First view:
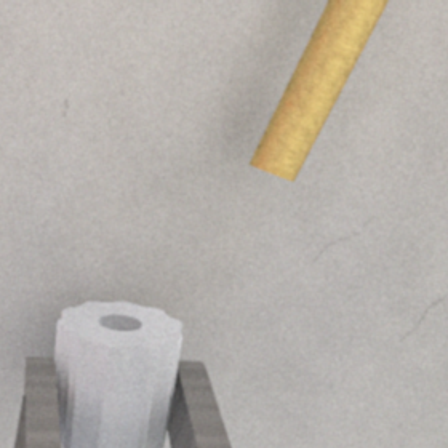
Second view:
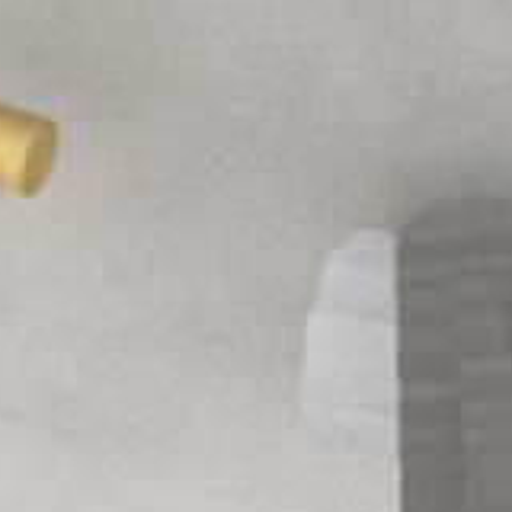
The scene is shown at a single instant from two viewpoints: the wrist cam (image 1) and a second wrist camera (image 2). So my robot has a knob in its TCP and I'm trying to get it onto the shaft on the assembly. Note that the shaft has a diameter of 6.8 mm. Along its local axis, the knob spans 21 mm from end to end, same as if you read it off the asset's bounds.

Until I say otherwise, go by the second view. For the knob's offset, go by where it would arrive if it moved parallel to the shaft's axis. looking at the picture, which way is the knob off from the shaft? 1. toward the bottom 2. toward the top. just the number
1
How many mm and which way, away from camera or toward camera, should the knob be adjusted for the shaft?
9.3 mm toward the camera.
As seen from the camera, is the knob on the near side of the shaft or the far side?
far
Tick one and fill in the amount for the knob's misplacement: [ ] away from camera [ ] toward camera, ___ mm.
Away from camera, 9.3 mm
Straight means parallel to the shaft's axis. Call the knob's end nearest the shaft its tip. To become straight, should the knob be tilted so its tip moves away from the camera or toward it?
It should be tilted so its tip moves toward the camera.
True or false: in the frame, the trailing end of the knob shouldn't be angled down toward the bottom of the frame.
False
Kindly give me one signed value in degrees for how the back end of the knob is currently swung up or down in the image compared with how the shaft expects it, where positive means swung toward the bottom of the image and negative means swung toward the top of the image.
-11°
